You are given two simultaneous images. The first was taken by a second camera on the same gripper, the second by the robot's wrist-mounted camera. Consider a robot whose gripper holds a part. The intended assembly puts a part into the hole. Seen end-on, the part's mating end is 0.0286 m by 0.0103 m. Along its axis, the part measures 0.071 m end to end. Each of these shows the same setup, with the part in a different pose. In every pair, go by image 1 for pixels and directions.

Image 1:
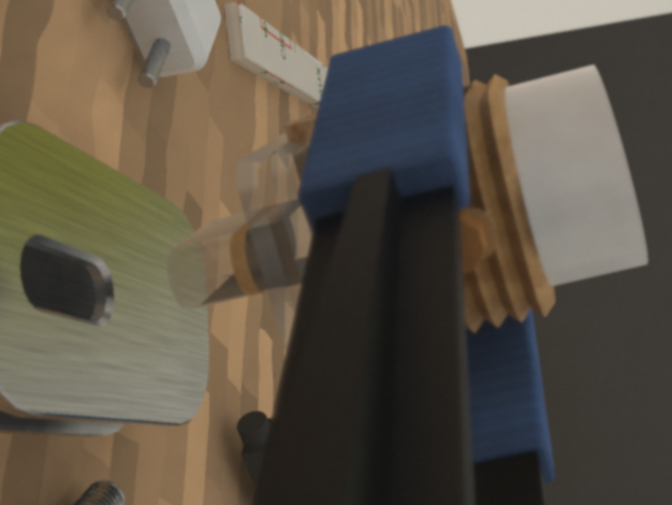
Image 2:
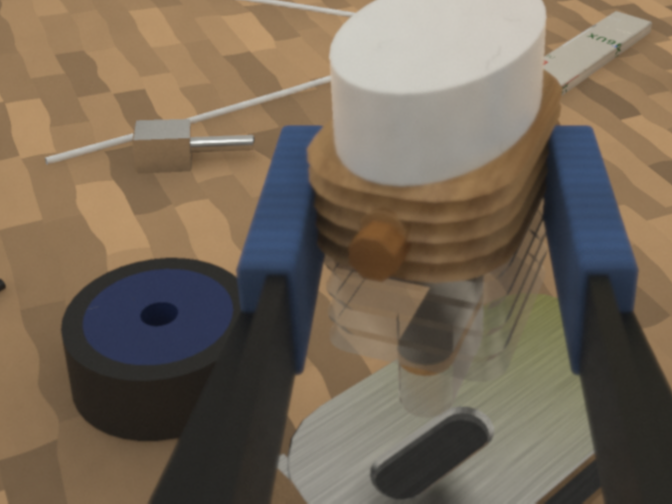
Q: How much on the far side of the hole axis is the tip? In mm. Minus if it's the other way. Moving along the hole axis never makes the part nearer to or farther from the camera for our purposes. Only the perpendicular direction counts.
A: 0.0
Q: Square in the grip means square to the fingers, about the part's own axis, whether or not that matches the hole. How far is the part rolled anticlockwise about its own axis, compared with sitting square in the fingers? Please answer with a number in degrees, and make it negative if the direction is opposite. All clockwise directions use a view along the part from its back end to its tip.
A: -19
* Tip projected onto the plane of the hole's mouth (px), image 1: (70, 282)
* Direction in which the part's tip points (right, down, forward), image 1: [-0.96, 0.24, 0.13]

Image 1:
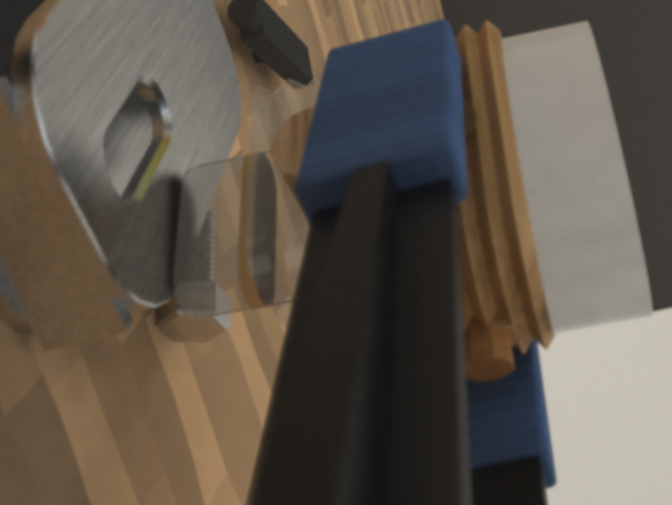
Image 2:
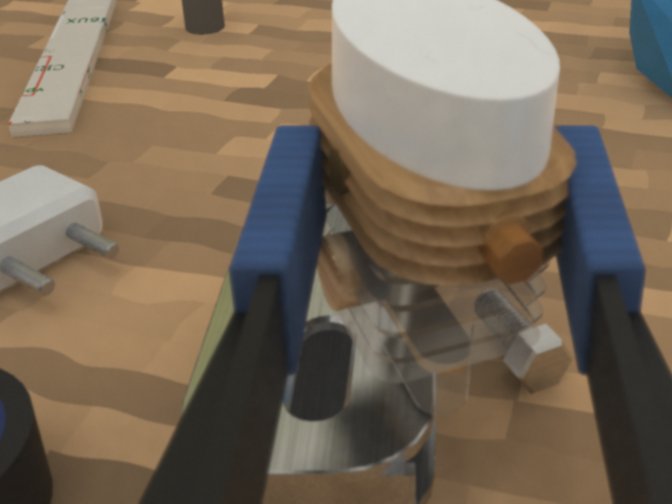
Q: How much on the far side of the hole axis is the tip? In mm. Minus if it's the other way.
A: 7.0
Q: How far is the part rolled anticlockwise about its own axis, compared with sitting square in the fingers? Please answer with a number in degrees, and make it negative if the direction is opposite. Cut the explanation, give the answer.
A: 24
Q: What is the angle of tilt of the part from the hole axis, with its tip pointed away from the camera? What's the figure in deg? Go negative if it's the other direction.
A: 0
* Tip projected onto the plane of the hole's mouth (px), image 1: (186, 241)
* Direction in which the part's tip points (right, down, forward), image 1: [-0.97, 0.19, 0.12]

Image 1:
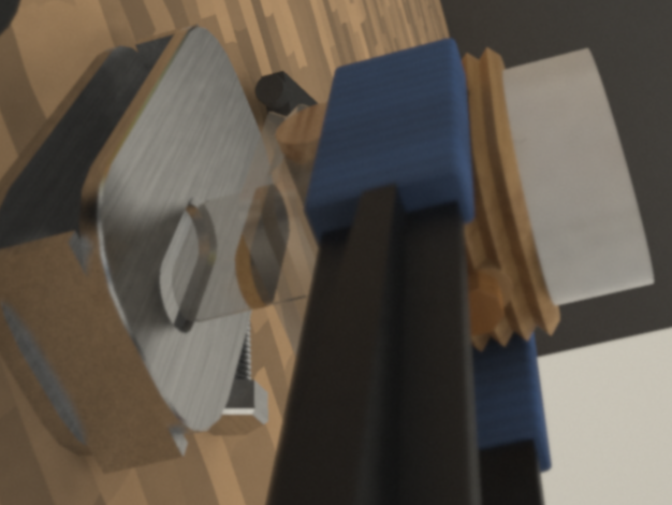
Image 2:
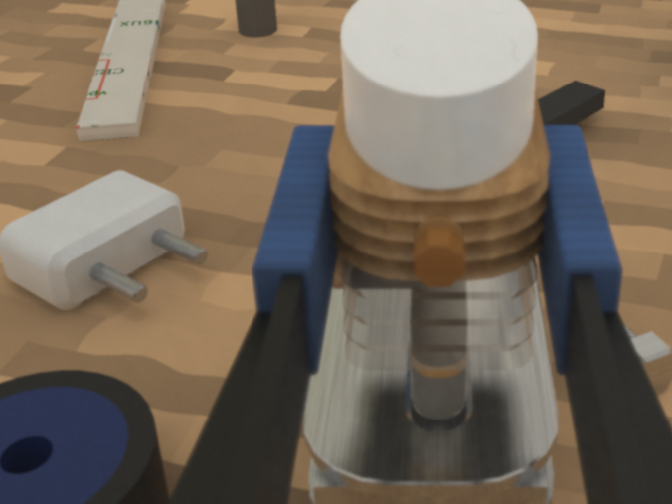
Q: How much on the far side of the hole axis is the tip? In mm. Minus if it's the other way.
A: 0.0
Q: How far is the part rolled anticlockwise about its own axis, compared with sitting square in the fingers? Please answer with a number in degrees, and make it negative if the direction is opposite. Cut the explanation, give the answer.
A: 0
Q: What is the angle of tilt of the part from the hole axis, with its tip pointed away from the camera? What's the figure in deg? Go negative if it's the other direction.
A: 0
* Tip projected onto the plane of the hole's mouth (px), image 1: (190, 261)
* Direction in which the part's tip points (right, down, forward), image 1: [-0.96, 0.24, 0.13]

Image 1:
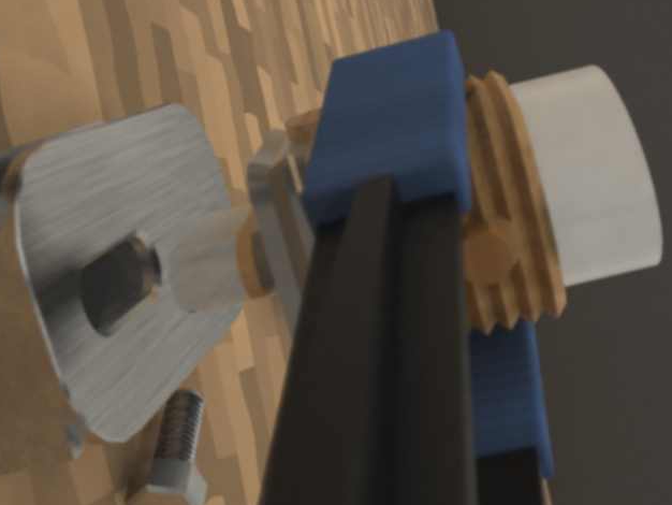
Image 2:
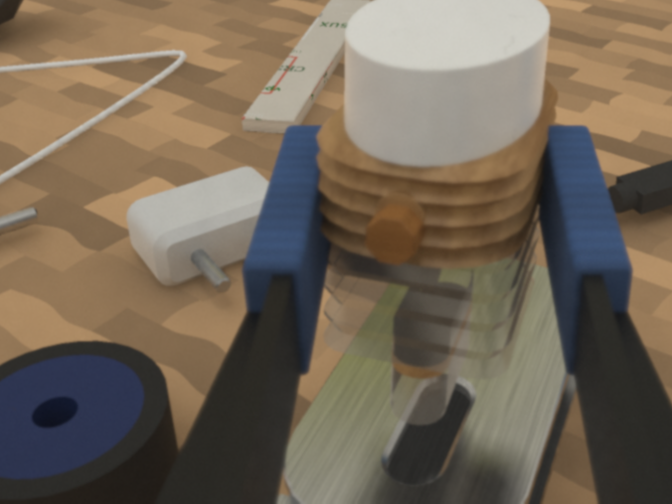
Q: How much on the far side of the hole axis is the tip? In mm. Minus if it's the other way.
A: 0.2
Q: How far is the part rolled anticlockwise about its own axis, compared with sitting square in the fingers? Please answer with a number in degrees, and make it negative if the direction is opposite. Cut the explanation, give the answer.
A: -14
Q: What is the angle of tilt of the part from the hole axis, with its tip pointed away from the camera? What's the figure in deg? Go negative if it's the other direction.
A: -6
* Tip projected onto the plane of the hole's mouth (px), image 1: (124, 279)
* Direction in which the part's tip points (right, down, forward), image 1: [-0.97, 0.23, 0.03]

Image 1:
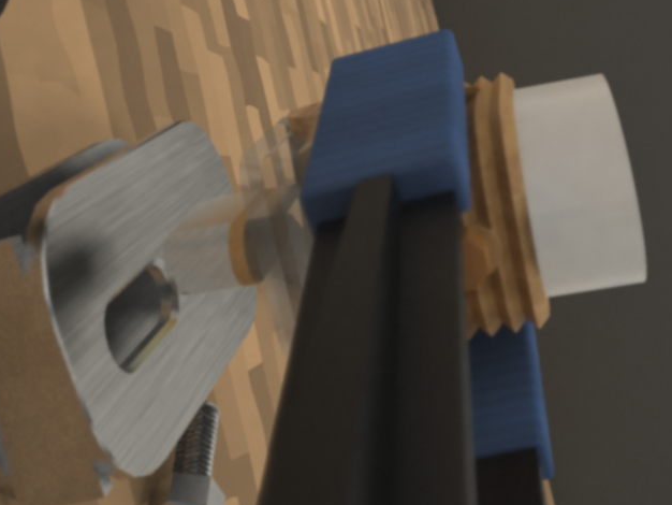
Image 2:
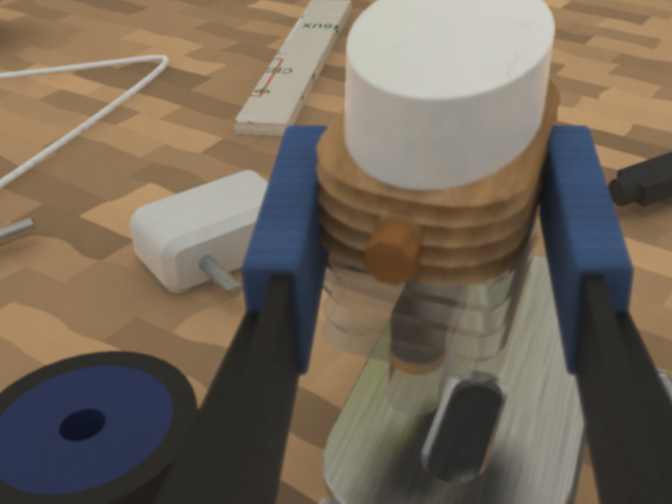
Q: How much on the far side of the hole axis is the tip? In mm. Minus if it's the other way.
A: -0.4
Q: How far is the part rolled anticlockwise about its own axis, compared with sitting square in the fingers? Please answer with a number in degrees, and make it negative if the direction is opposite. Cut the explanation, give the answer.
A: -15
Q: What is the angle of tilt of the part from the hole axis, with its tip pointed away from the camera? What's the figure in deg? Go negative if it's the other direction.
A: -1
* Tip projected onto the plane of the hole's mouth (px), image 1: (132, 260)
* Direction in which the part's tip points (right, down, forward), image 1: [-0.98, 0.17, 0.11]
